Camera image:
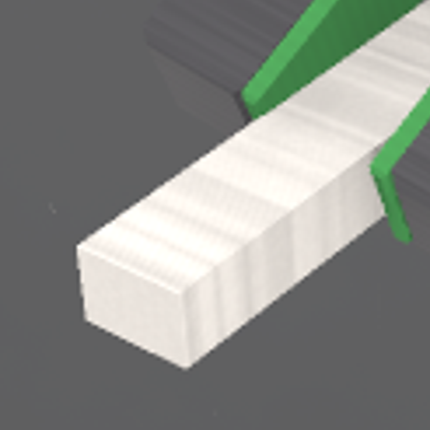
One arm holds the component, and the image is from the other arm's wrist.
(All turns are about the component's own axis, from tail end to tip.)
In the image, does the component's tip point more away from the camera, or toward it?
Toward

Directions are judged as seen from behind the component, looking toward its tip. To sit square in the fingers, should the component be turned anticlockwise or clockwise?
Anticlockwise
